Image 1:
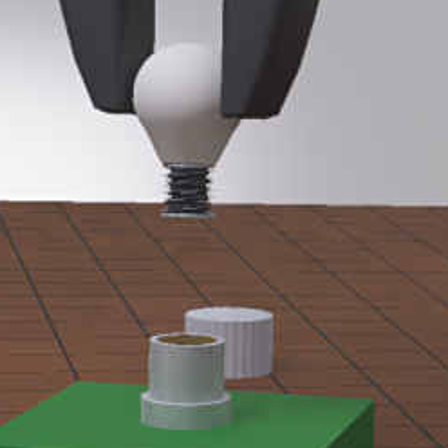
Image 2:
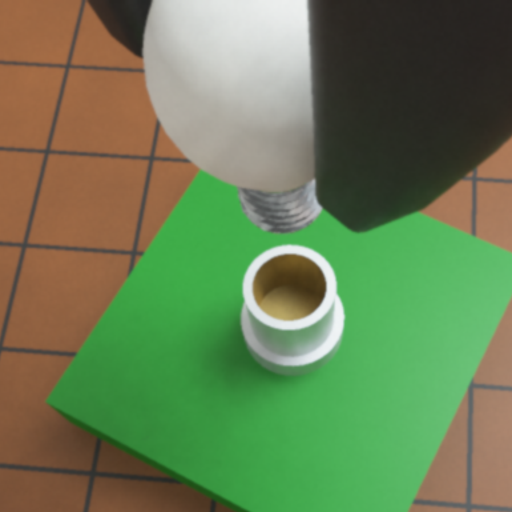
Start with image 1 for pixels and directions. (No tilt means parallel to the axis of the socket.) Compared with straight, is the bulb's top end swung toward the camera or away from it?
The top end is swung away from the camera.

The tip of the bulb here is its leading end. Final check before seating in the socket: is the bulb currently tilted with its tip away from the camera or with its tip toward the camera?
It is tilted with its tip 5° toward the camera.
